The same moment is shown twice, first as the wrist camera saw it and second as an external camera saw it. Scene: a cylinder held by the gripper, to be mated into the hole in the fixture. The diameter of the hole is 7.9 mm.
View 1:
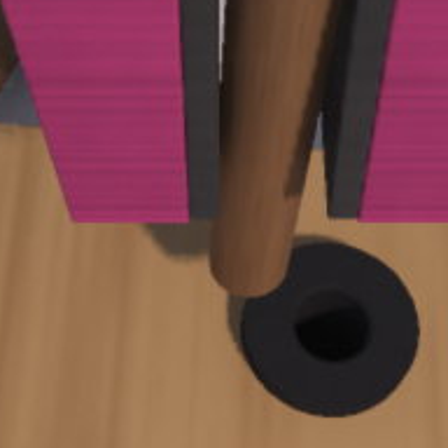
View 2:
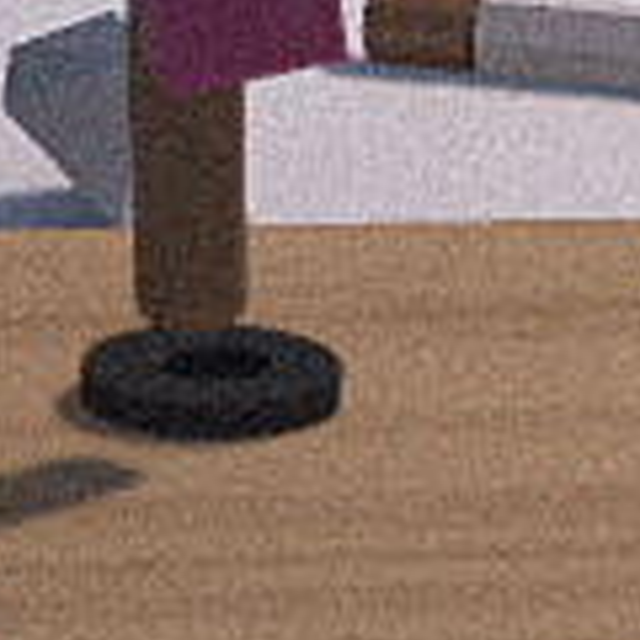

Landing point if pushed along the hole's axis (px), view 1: (241, 290)
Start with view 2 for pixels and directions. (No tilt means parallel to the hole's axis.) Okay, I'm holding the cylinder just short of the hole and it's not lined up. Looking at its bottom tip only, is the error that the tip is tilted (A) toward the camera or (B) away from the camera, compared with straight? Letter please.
B
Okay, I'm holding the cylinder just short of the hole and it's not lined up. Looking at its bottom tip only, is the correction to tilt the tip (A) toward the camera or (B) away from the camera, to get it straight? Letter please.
A
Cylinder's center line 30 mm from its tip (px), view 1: (273, 73)
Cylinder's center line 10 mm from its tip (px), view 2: (188, 173)
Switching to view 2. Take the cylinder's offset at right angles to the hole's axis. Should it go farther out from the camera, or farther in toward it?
Farther out from the camera, 9.8 mm.
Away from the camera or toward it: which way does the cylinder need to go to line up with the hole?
away
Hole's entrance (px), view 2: (212, 361)
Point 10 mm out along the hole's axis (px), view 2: (213, 222)
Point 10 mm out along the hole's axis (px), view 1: (351, 284)
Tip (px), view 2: (191, 315)
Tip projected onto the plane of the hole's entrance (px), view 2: (191, 405)
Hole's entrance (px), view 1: (332, 323)
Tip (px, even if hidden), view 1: (247, 264)
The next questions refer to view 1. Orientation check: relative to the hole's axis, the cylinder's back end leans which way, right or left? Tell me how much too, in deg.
Left, 3 deg
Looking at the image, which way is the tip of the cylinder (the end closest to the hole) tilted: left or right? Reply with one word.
right
